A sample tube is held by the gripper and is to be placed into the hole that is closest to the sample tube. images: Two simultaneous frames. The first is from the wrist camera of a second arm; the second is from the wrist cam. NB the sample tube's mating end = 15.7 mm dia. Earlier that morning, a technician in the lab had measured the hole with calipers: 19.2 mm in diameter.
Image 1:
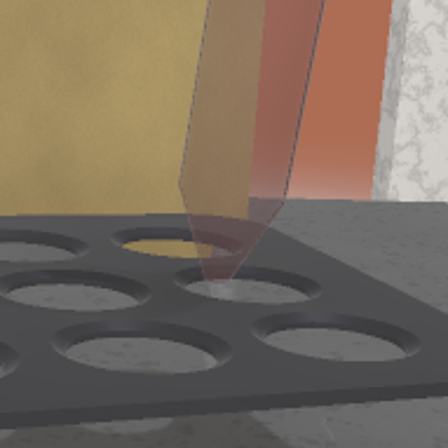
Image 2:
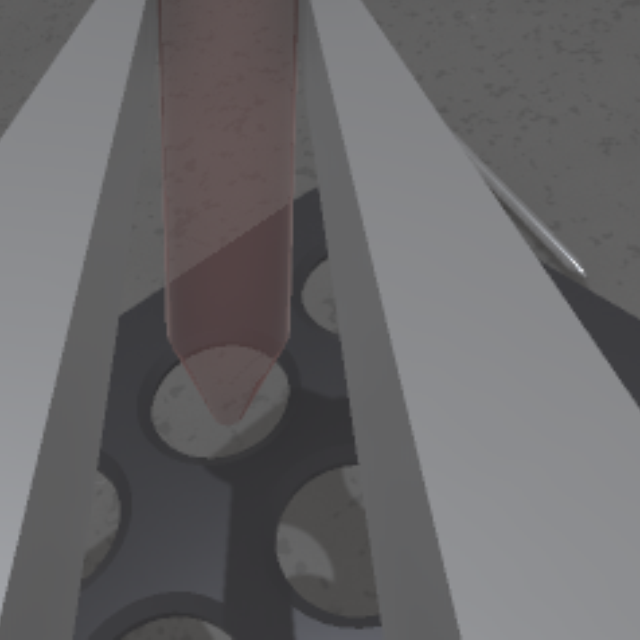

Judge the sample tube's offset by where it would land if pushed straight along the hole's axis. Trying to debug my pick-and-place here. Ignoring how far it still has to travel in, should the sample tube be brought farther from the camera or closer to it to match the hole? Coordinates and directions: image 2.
Farther
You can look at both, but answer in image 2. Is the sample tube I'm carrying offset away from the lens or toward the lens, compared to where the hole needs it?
It's offset toward the lens.
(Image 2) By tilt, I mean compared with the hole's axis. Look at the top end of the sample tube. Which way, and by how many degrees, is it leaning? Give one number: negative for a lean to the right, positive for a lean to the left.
-11.6°
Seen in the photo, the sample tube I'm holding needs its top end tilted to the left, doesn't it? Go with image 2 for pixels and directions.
Yes
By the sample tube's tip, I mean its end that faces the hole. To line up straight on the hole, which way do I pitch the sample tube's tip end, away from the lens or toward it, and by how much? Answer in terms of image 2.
Away from the lens, 5.0°
